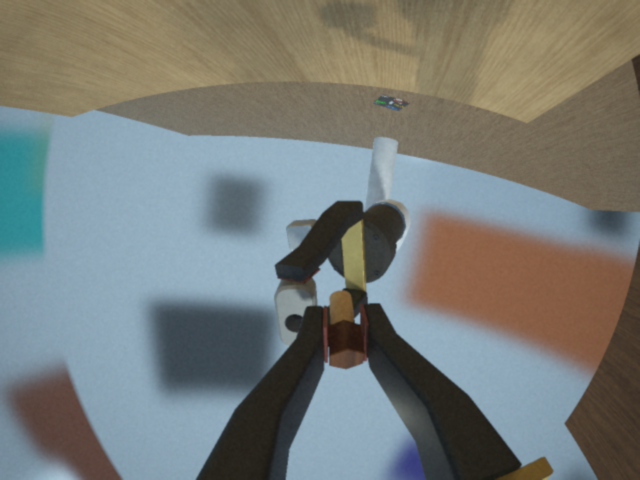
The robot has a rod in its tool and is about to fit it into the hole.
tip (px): (340, 298)
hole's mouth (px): (295, 323)
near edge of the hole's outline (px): (295, 314)
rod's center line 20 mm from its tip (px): (343, 327)
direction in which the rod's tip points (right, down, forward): [-0.02, -0.54, 0.84]
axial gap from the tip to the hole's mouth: 5 mm
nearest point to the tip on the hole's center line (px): (294, 328)
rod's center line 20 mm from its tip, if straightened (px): (342, 316)
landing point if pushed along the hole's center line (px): (339, 294)
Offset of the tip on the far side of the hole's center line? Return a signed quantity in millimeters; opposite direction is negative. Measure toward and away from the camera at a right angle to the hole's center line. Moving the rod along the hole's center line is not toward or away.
-22
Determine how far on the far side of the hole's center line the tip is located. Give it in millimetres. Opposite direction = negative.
-22
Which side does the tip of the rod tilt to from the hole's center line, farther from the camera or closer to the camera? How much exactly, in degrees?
19° closer
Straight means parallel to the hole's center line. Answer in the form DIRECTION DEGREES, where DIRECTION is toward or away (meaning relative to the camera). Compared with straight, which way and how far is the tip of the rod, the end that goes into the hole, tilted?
toward 19
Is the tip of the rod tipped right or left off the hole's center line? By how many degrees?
4° left
